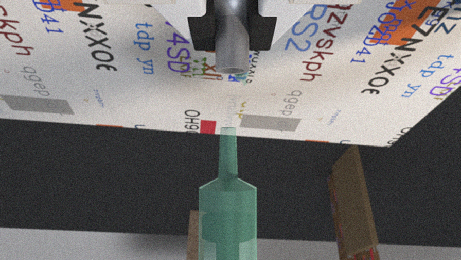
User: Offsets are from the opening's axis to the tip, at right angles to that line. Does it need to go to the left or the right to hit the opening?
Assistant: right
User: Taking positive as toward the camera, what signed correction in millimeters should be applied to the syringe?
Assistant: -3.9 mm
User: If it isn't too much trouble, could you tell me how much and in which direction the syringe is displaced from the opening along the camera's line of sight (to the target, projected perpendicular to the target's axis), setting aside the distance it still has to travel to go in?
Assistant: 3.9 mm toward the camera
